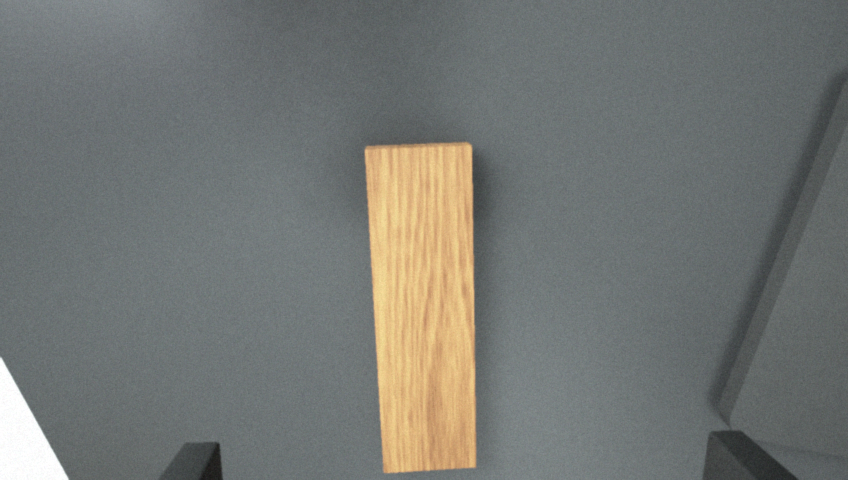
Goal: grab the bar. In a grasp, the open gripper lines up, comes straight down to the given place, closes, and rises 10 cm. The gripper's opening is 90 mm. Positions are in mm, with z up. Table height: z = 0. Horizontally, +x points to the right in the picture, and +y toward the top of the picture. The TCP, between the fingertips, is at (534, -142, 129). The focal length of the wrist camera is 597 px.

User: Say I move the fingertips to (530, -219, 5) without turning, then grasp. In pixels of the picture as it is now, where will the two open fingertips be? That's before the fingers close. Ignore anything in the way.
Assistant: (310, 451) and (524, 446)

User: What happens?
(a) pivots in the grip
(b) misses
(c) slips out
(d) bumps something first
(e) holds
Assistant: e
